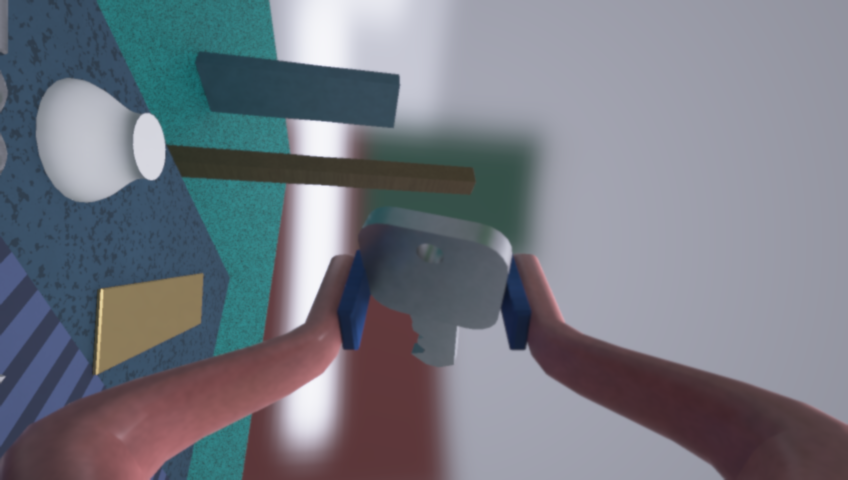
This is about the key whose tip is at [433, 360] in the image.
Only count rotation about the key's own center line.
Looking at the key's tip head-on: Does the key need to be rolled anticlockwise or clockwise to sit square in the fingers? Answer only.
Clockwise

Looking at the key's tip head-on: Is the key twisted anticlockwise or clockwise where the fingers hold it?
Anticlockwise
